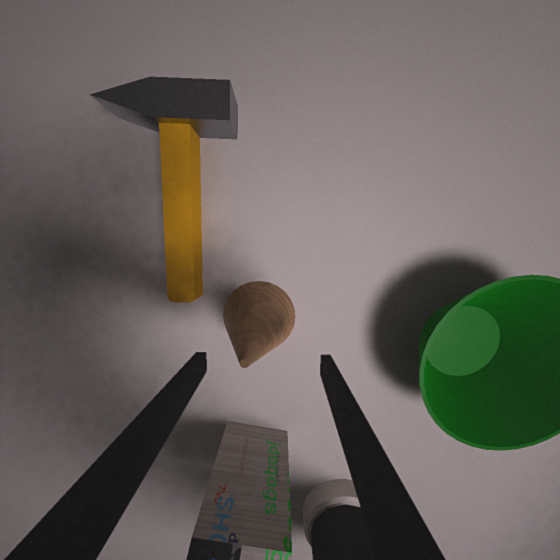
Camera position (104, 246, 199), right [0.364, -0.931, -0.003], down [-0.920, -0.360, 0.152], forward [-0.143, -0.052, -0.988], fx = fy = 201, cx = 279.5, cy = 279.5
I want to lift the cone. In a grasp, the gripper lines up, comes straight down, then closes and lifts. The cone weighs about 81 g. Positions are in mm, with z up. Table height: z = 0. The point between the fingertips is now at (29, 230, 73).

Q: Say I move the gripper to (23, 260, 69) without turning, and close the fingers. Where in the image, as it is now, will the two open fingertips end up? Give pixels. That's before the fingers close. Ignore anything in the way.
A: (164, 350) and (275, 353)

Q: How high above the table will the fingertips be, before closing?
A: 69 mm

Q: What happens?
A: It's held firmly, and lifts cleanly.
